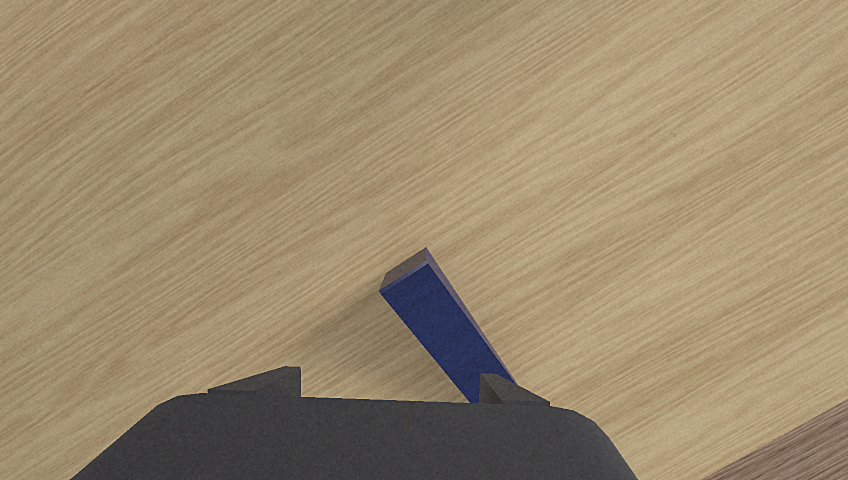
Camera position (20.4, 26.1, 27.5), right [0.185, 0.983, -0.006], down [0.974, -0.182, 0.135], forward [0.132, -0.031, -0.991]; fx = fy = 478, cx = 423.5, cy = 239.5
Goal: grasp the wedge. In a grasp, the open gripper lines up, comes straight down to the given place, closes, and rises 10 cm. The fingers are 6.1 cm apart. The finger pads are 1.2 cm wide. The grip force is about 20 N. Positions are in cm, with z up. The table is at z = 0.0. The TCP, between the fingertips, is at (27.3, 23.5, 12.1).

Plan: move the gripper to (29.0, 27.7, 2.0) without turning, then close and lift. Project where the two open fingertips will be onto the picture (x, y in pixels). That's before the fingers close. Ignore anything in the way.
(428, 320) and (538, 324)

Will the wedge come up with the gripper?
No.

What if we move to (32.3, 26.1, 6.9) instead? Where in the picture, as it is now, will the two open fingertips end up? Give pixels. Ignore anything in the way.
(407, 428) and (539, 432)

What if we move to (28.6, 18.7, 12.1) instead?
(173, 444) and (348, 451)

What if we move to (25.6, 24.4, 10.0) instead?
(328, 315) and (489, 321)

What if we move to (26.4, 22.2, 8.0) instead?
(290, 327) and (434, 332)

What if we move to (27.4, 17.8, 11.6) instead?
(148, 410) and (319, 416)

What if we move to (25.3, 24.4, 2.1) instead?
(356, 266) and (469, 270)

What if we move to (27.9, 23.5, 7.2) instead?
(332, 349) and (470, 354)

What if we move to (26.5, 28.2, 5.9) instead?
(430, 294) and (562, 299)
